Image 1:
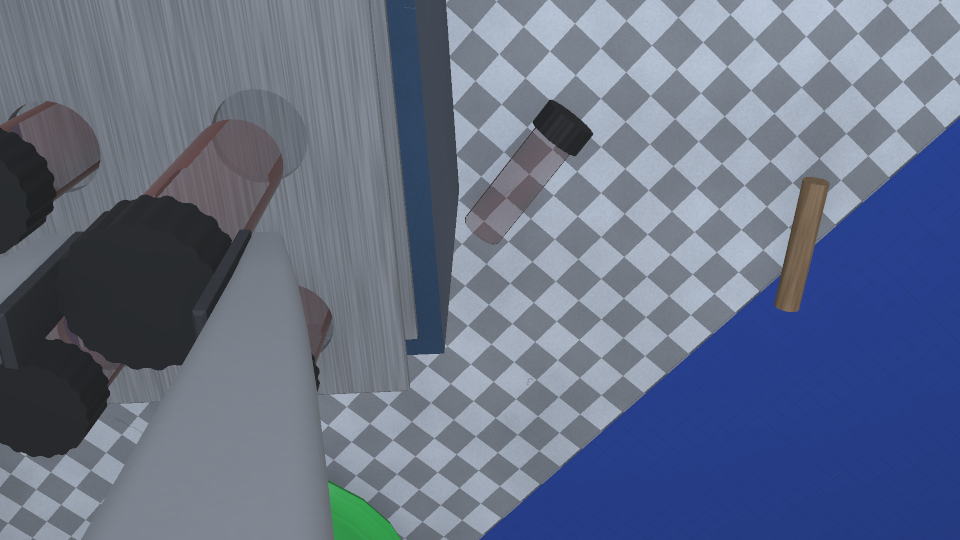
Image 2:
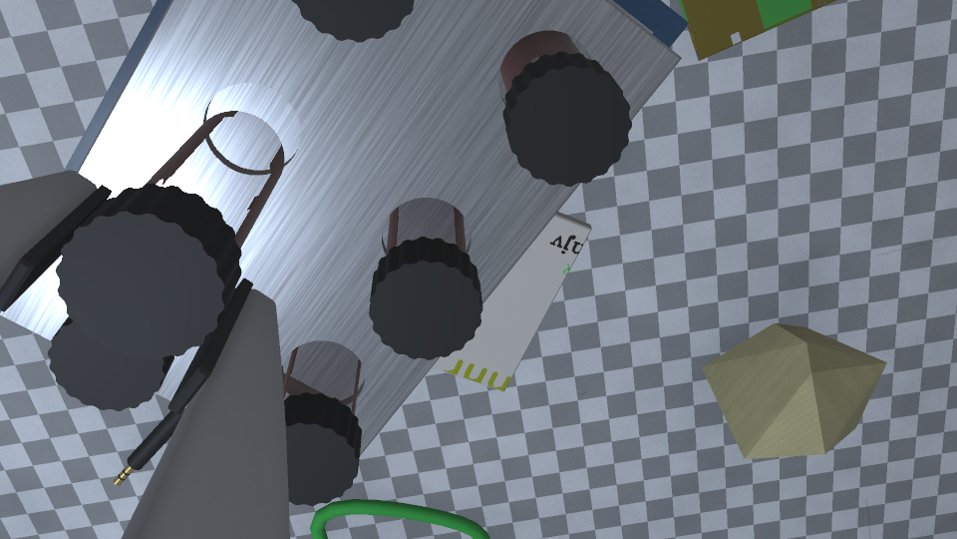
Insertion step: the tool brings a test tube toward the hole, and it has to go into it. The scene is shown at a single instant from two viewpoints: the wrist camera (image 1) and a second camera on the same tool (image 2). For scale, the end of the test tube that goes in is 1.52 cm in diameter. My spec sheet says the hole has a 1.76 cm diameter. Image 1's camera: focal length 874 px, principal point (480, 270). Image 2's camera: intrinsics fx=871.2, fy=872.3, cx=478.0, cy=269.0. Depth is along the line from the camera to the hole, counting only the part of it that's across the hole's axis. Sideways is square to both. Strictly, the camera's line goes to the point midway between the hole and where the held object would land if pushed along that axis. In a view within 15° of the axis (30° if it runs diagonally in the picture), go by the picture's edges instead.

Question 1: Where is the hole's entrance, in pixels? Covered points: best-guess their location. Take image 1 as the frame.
(259, 136)
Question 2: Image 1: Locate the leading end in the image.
(239, 161)
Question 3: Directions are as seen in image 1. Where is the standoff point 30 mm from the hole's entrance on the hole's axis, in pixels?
(212, 190)
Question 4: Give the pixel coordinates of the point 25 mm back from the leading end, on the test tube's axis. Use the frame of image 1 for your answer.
(200, 215)
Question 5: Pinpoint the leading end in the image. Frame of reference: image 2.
(240, 153)
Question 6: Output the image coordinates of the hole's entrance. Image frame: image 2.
(252, 130)
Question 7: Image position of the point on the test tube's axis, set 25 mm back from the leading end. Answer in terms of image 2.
(201, 205)
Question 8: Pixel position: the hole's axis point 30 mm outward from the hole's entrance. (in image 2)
(216, 190)
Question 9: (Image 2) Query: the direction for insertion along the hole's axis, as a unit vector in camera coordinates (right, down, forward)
[-0.05, -0.45, 0.89]
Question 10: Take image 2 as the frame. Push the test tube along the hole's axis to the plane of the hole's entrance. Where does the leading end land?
(254, 129)
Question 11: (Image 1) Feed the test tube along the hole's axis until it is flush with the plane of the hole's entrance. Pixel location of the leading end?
(258, 139)
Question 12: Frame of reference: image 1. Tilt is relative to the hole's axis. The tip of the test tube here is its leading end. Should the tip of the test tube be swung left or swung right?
It should be swung right.
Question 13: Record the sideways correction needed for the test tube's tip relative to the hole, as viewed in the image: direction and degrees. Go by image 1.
Right, 2°
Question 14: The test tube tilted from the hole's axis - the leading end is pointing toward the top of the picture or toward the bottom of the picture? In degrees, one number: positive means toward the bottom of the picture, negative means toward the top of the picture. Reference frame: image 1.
-1
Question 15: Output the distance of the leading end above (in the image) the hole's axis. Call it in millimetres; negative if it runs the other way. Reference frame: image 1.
0
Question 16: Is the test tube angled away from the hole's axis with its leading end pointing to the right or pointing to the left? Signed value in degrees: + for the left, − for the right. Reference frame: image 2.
-2
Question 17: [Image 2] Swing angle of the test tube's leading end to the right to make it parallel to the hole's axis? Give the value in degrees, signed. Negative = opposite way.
-2
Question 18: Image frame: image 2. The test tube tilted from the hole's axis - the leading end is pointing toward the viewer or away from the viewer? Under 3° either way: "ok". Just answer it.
ok
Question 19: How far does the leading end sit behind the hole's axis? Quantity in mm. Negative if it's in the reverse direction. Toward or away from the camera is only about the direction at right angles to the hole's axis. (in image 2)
0
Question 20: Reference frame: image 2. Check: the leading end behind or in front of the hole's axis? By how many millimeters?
0 mm
